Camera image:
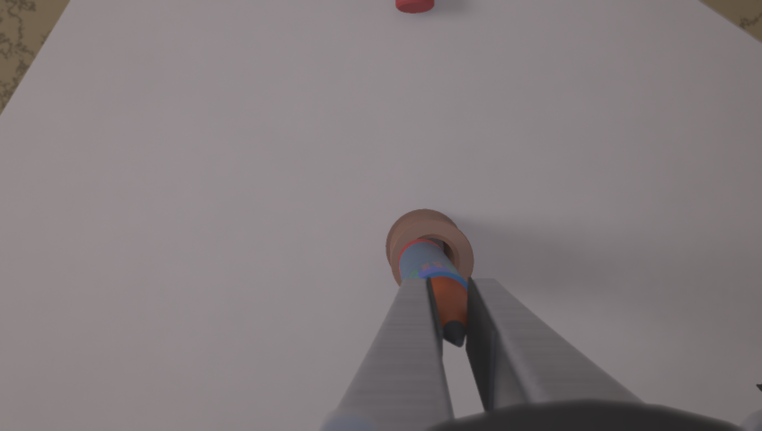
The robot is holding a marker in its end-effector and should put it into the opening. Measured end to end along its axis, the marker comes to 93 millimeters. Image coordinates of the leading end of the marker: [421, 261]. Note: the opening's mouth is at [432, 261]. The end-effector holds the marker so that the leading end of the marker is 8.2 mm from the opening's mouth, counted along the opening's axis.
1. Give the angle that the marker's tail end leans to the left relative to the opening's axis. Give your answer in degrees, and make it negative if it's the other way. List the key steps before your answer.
Leading end at [421, 261]
50 mm back along its center line: [435, 293]
If it were straight, that would be at [432, 286]
The difference has a component of 3.9 px to the right
At about 3.67 px/mm, that's 3.9 / 3.67 = 1.1 mm
Its tail end leans asin(1.1 / 50) = 1° that way, so its leading end points to the left
So: -1

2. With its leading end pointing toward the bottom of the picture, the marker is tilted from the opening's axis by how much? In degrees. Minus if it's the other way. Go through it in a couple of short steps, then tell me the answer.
Leading end at [421, 261]
50 mm back along its center line: [435, 293]
If it were straight, that would be at [432, 286]
The difference has a component of 6.1 px toward the bottom of the picture
At about 3.63 px/mm, that's 6.1 / 3.63 = 1.7 mm
Its tail end leans asin(1.7 / 50) = 2° that way, so its leading end points toward the top of the picture
So: -2

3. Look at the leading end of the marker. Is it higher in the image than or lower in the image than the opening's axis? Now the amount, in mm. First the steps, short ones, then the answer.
Leading end at [421, 261], opening at [432, 261]
Gap along the axis ≈ 8.2 mm
Pushed straight in, it lands at [419, 258]
Its miss has a component of 3.0 px toward the top of the picture
Scale that way ≈ 2.64 px/mm
Offset = 3.0 / 2.64 = 1.1 mm
So: higher, 1.1 mm

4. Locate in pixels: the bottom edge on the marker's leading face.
[421, 281]

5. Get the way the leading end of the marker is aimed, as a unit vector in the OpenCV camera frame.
[-0.01, -0.09, 1.00]

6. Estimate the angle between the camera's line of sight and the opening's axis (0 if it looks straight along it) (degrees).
9°

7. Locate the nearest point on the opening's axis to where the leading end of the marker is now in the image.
[434, 264]
